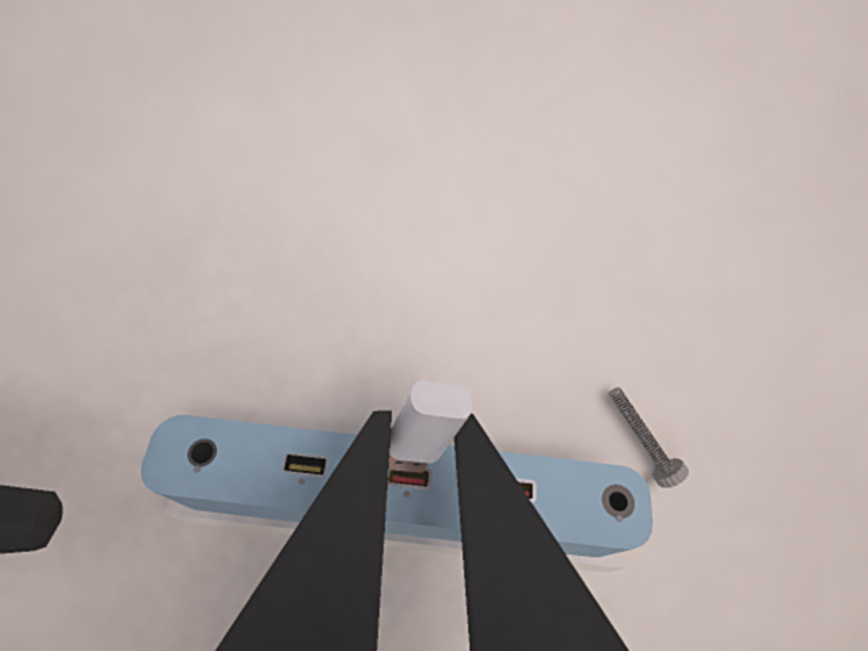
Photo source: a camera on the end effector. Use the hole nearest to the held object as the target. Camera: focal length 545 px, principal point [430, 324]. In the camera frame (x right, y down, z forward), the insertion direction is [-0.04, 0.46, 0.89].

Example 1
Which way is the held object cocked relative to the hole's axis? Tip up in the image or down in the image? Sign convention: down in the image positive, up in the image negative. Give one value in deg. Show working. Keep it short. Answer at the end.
Tip at [403, 464]
30 mm back along its center line: [431, 416]
If it were straight, that would be at [402, 436]
The difference has a component of 22.3 px up in the image
At about 3.87 px/mm, that's 22.3 / 3.87 = 5.8 mm
Its back end leans asin(5.8 / 30) = 11° that way, so its tip points down in the image
So: +11

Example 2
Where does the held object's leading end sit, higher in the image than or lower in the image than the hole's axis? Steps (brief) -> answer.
Tip at [403, 464], hole at [408, 476]
Gap along the axis ≈ 9.5 mm
Pushed straight in, it lands at [403, 471]
Its miss has a component of 5.8 px up in the image
Scale that way ≈ 3.25 px/mm
Offset = 5.8 / 3.25 = 1.8 mm
So: Higher

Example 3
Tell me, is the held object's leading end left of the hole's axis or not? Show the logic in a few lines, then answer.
Tip at [403, 464], hole at [408, 476]
Gap along the axis ≈ 9.5 mm
Pushed straight in, it lands at [403, 471]
Its miss has a component of 5.7 px left
Scale that way ≈ 3.21 px/mm
Offset = 5.7 / 3.21 = 1.8 mm
So: Yes

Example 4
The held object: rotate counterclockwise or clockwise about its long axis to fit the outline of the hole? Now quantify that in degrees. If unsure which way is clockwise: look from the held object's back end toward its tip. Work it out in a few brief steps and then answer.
Across its tip, its midline runs from [383, 462] to [422, 466]
Matched to the hole, that would run from [383, 460] to [422, 467]
So it's rolled about 6° counterclockwise
So: Clockwise, 6°

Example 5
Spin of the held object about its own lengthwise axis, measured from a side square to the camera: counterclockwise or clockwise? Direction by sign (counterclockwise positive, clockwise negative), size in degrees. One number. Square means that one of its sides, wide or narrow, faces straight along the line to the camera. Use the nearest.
+28

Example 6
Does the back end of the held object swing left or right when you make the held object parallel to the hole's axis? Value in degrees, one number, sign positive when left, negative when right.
+14

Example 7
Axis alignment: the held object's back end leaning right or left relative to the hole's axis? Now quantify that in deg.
Right, 14°
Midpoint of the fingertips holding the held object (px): [422, 419]
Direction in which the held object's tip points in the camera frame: [-0.28, 0.60, 0.75]
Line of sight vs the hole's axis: 12°
